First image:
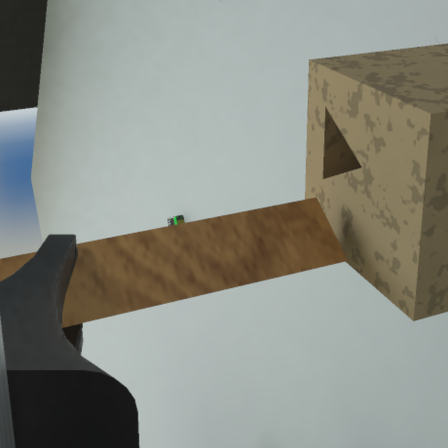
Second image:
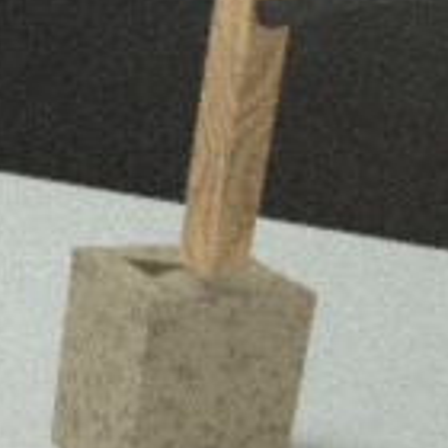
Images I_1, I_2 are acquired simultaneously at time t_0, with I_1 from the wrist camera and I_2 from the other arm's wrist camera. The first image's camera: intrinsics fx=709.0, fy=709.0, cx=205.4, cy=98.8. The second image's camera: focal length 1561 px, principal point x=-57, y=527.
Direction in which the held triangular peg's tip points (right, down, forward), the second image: [-0.08, 0.90, 0.43]
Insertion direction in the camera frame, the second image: [-0.08, 0.90, 0.43]
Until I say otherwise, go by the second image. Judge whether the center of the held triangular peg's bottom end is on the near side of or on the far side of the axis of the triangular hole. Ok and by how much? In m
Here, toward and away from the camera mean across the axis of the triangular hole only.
0.0113 m to the near side
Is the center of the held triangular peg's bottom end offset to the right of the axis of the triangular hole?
Yes
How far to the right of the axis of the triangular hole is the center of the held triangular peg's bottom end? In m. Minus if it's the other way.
0.0109
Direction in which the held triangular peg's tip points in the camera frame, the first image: [0.93, -0.12, 0.35]
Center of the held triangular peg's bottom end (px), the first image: x=325, y=239
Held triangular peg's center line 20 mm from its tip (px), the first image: x=223, y=261
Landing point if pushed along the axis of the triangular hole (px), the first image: x=343, y=235
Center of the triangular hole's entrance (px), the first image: x=336, y=151
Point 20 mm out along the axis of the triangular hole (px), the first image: x=235, y=168
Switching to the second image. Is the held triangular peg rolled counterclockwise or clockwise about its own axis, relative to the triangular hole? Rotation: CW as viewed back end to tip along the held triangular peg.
Clockwise
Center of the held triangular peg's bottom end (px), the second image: x=211, y=269
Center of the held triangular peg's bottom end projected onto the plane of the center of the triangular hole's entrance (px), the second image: x=208, y=289
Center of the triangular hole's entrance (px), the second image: x=153, y=266
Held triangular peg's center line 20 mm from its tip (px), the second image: x=228, y=162
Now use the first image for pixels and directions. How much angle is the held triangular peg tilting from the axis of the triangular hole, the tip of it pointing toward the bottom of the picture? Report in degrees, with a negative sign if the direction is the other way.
0.0
